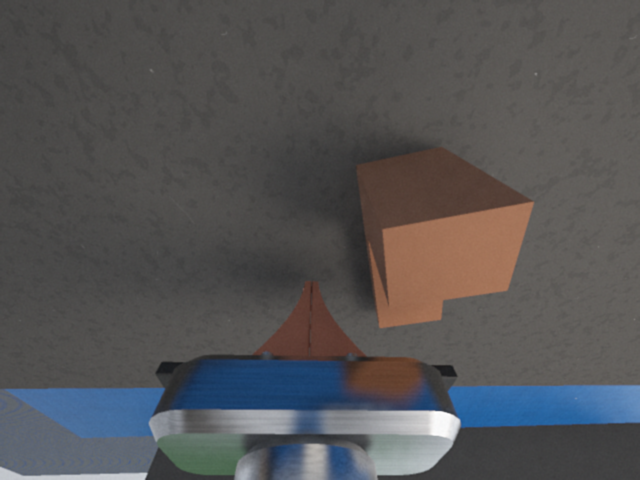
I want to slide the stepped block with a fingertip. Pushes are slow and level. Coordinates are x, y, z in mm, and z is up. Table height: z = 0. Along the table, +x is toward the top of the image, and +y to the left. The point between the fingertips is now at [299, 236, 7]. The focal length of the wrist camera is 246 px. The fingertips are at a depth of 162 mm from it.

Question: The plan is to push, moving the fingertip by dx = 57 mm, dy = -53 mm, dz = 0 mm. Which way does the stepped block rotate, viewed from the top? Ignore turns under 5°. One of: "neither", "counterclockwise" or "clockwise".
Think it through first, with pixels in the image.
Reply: The push goes from [311, 283] to [410, 204].
In the image, it goes mostly right.
The center of mass is at [413, 243]. Projected to the push's height, it's at [403, 226].
The push's line passes above the center of mass.
Pushing right, above the center of mass, turns it clockwise.
Answer: clockwise
